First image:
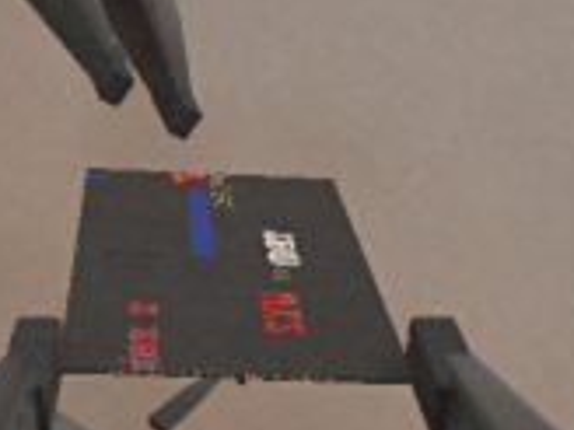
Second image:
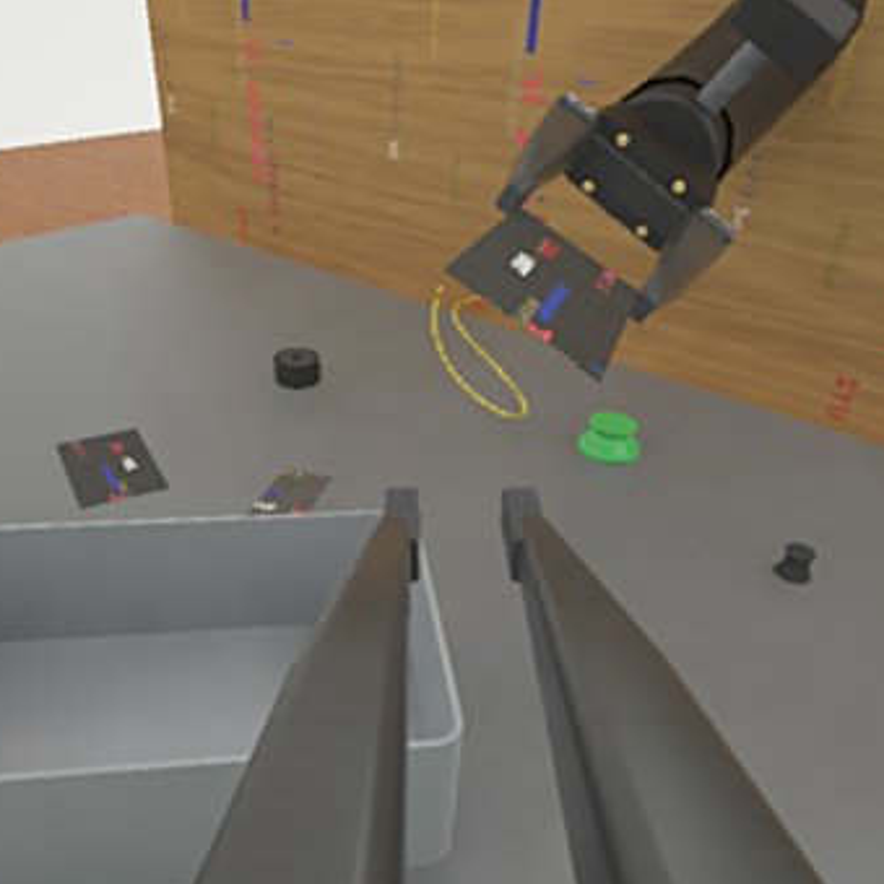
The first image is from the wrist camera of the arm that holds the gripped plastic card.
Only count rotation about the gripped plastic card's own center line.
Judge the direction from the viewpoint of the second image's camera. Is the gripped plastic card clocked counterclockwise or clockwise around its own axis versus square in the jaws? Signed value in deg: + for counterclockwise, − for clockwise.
3
